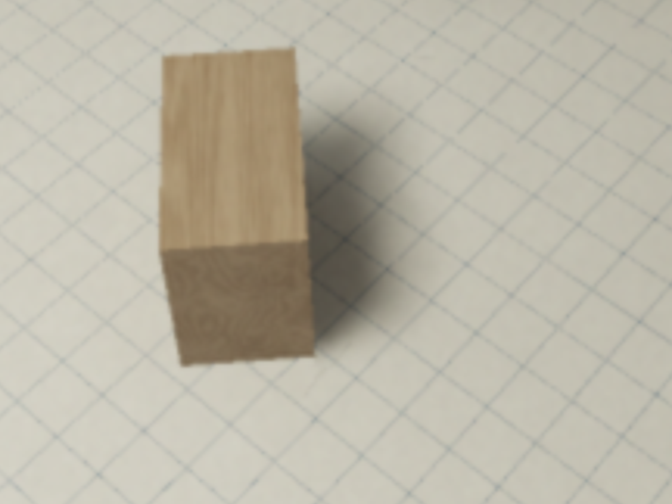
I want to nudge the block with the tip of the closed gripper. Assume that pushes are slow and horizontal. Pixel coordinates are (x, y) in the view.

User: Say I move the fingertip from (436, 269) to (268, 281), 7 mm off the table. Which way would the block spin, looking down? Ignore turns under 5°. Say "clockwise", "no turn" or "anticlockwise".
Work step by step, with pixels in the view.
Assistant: In the view, it goes mostly left.
The center of mass is at (238, 205). Projected to the push's height, it's at (243, 252).
The push's line passes below the center of mass.
Pushing left, below the center of mass, turns it clockwise.
Answer: clockwise
